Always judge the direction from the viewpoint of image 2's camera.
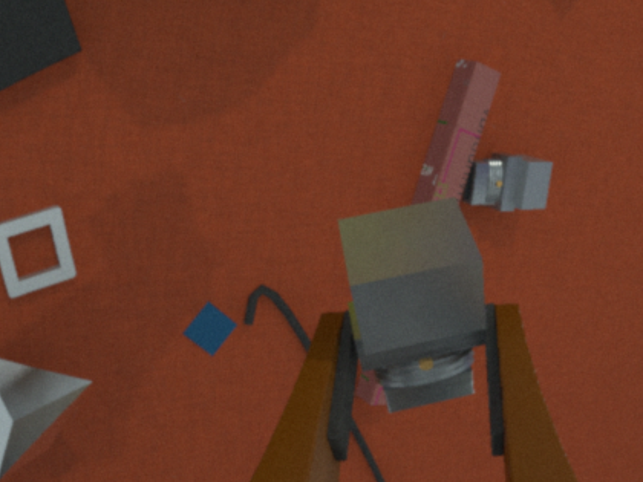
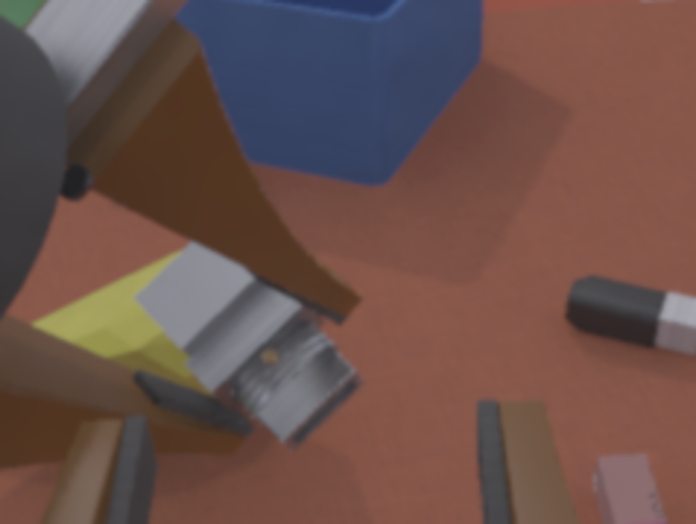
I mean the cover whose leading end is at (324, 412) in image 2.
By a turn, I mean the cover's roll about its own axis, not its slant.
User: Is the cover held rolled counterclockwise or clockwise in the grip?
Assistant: clockwise
